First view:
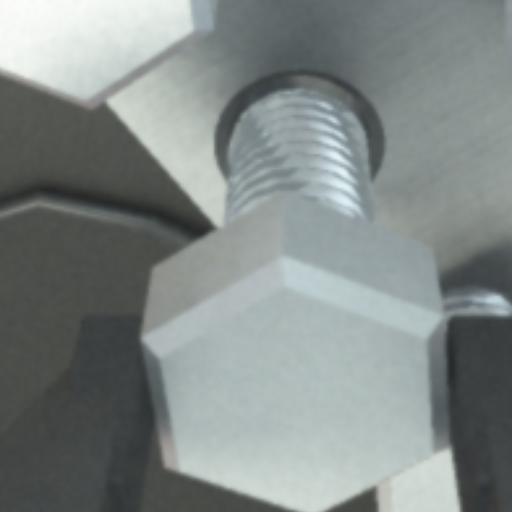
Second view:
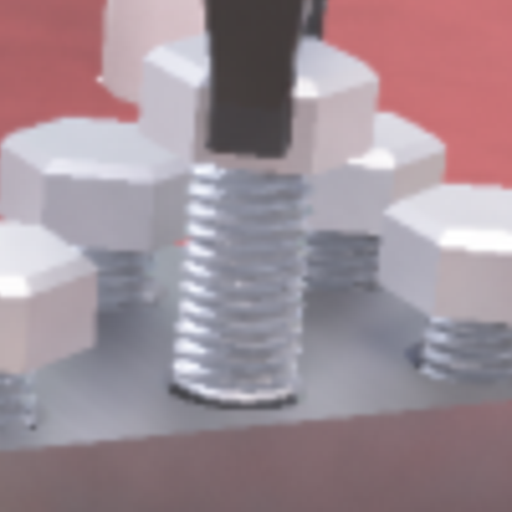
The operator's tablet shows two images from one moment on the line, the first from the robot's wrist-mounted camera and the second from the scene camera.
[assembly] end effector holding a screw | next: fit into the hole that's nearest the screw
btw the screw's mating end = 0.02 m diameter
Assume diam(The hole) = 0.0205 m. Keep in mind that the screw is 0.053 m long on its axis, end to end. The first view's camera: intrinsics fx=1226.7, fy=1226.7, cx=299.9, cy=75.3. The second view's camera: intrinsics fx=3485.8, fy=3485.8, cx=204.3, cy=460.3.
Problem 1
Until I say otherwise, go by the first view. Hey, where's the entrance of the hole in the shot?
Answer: (299, 145)
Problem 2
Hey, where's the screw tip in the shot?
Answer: (298, 146)
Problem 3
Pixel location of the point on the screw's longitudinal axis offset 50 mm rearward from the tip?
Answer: (299, 387)
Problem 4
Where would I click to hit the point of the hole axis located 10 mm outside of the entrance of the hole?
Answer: (299, 183)
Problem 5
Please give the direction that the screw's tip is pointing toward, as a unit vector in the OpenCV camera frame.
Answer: [0.00, -0.46, 0.89]
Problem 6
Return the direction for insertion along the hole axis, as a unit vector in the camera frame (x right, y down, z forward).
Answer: [0.00, -0.46, 0.89]
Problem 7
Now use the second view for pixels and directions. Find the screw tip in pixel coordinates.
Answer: (234, 383)
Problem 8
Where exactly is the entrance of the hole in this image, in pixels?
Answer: (234, 384)
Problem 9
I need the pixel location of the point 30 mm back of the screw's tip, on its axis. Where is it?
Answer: (250, 200)
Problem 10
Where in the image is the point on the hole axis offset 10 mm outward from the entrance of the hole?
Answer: (239, 324)
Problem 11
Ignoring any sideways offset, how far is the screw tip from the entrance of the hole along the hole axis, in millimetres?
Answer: 0.2 mm
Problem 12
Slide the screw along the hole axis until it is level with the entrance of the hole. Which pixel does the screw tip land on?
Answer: (234, 384)
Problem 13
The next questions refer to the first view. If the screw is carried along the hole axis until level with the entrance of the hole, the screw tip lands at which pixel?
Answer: (298, 145)
